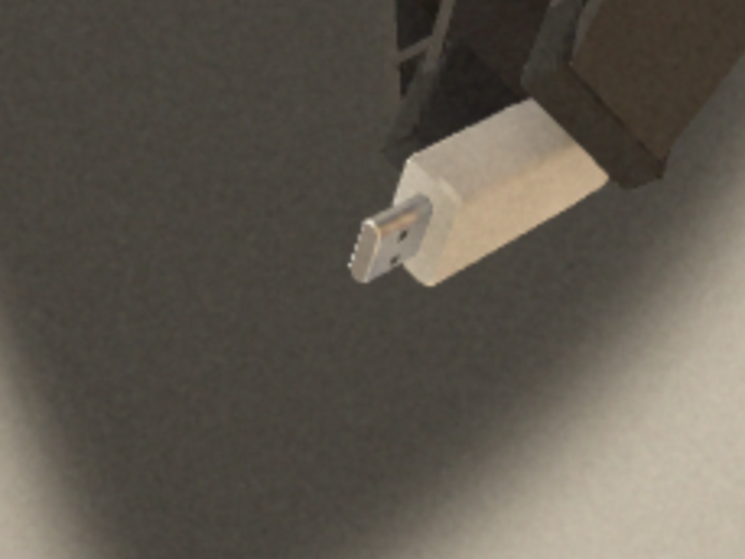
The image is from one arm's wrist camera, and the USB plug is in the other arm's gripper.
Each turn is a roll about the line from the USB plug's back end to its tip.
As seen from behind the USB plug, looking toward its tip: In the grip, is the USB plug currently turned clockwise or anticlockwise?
Clockwise
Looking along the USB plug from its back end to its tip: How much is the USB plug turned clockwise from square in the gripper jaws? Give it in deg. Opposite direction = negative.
31
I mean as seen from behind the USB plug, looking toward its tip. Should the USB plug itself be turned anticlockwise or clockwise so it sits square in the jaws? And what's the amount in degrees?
31° anticlockwise
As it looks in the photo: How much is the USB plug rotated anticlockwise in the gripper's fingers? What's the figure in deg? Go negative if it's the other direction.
31
